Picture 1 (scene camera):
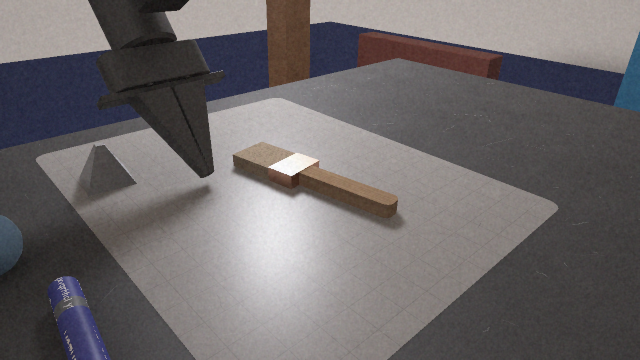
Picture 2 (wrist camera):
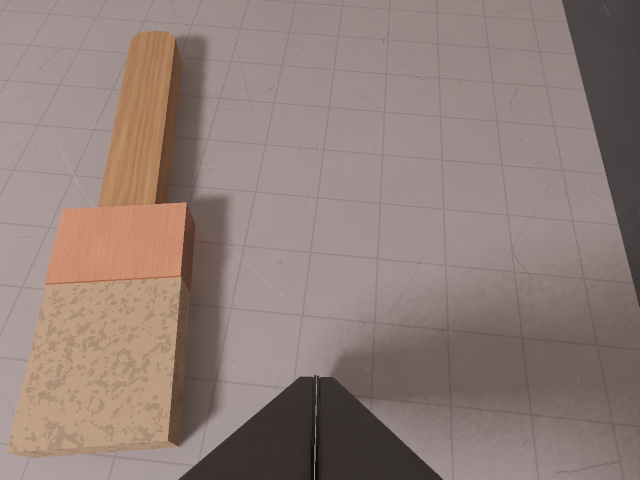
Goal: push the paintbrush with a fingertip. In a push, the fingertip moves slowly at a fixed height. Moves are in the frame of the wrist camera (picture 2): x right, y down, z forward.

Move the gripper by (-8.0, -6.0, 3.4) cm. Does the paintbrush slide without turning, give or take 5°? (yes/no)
no
